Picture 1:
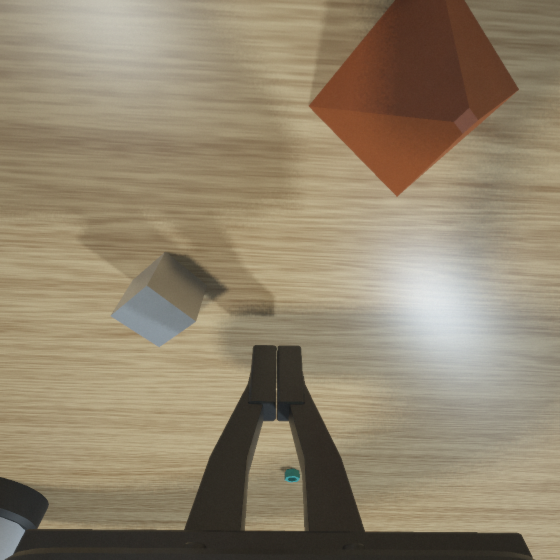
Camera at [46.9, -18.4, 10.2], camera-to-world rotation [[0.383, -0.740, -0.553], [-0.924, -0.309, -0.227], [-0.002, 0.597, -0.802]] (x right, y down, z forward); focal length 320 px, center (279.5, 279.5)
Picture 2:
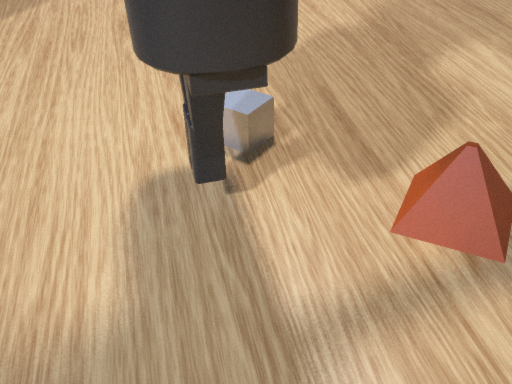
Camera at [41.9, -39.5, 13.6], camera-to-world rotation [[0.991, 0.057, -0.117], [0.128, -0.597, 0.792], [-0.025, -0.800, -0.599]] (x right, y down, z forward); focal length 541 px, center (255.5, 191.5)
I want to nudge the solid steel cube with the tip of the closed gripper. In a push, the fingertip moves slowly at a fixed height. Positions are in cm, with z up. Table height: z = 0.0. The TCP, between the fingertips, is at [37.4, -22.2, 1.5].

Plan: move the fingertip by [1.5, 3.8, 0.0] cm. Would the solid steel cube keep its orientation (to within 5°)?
No.

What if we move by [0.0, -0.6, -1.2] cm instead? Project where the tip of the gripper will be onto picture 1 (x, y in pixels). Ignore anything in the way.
[289, 337]

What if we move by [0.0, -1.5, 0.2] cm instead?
[309, 367]

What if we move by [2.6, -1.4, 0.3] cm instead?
[338, 327]

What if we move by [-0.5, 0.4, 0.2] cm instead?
[262, 363]

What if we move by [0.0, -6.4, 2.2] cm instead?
[425, 438]
